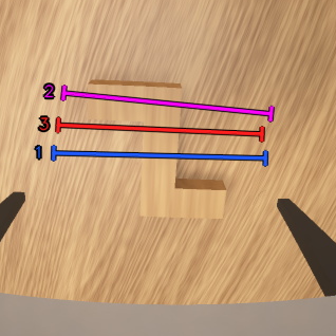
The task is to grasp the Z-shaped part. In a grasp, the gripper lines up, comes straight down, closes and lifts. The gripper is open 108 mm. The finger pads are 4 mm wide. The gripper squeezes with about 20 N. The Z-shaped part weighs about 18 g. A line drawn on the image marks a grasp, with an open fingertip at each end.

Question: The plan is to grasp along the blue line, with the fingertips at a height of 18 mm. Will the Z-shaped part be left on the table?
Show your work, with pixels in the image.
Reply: Open fingertips: (53, 153) and (265, 158)
Way in: clear.
Between the pads: nothing. They close 5 mm short of it.
Answer: Yes.
